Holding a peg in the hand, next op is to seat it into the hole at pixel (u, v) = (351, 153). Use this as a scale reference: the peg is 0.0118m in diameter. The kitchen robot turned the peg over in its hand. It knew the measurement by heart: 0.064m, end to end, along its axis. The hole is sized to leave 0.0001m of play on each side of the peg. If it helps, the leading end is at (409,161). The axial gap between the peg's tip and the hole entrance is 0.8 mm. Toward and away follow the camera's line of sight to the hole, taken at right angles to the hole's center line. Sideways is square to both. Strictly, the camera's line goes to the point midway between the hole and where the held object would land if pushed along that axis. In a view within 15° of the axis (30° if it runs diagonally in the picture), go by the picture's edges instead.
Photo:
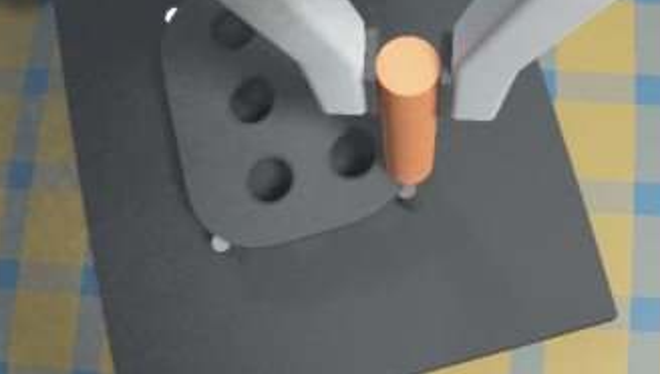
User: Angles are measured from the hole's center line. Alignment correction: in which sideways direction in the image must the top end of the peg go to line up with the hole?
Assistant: Left
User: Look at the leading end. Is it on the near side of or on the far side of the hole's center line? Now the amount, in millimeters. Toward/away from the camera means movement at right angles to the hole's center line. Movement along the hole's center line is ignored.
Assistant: 9.6 mm to the near side
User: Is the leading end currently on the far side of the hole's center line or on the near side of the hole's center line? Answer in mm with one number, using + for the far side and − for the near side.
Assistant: -9.6
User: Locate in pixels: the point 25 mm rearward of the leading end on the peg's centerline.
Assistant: (408,130)
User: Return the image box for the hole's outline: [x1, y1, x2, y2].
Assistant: [328, 130, 374, 176]
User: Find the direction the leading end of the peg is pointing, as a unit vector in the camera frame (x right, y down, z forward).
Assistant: [0.06, 0.18, 0.98]
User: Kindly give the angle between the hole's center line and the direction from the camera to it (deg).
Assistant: 19
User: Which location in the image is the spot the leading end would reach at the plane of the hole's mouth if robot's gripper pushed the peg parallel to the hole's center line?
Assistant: (409,162)
